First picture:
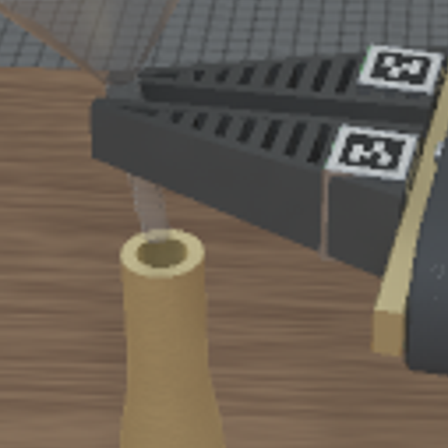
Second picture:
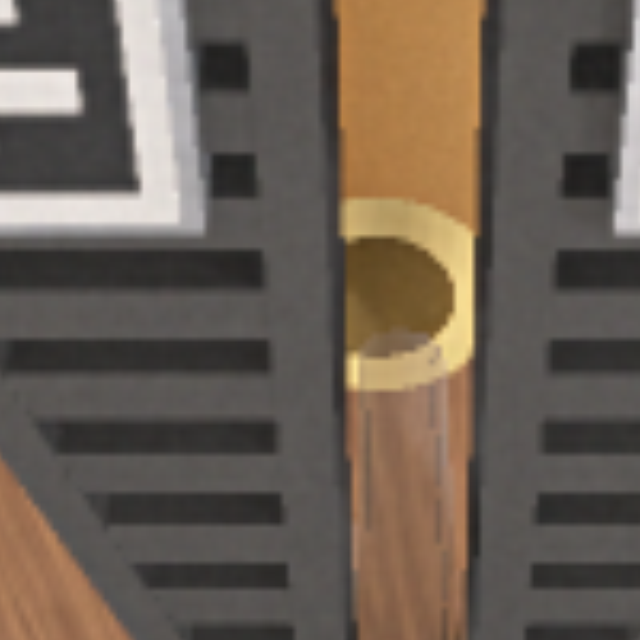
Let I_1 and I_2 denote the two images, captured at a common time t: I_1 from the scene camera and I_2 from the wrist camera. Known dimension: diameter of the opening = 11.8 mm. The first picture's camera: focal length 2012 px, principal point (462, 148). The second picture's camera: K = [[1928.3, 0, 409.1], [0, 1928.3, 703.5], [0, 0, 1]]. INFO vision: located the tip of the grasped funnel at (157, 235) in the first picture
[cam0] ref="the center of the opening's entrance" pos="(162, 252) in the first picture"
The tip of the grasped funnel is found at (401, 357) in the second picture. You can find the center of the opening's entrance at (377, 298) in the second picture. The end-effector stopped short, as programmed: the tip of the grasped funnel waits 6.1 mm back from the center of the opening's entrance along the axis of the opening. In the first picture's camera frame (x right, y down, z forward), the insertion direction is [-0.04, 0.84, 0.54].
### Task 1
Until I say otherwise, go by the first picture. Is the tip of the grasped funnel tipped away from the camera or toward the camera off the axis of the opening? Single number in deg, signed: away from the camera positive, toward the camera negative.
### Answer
-2
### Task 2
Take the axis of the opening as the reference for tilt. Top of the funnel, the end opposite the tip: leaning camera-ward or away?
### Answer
Away
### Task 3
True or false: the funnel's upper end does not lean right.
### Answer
true
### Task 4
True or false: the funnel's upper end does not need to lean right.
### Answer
false
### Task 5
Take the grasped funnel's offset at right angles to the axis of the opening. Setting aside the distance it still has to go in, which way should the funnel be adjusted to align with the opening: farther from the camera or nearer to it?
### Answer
Farther
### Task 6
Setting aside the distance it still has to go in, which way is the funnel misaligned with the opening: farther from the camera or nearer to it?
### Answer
Nearer
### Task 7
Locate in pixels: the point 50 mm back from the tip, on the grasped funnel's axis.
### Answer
(111, 41)
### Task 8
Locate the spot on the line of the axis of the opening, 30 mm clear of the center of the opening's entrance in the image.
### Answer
(156, 141)
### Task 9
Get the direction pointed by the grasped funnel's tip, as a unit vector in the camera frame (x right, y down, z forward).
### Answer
[0.11, 0.84, 0.53]
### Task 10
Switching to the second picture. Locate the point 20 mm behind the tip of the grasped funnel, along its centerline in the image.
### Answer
(406, 587)
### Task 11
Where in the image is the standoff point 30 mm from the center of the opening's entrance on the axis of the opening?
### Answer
(374, 600)
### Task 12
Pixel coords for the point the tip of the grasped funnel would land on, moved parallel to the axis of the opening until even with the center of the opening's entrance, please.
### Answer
(400, 302)
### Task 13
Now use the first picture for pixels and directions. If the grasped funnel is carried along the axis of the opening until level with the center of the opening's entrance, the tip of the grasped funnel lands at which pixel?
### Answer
(158, 257)
